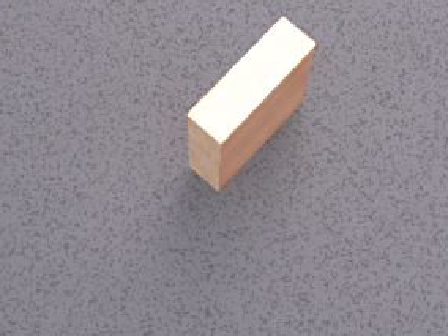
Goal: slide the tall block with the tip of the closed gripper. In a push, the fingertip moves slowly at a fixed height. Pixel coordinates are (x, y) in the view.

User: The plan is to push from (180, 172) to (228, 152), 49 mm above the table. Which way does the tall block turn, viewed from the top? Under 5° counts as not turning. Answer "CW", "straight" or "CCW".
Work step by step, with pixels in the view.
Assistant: In the view, it goes mostly right.
The center of mass is at (249, 108). Projected to the push's height, it's at (250, 100).
The push's line passes below the center of mass.
Pushing right, below the center of mass, turns it counterclockwise.
Answer: CCW
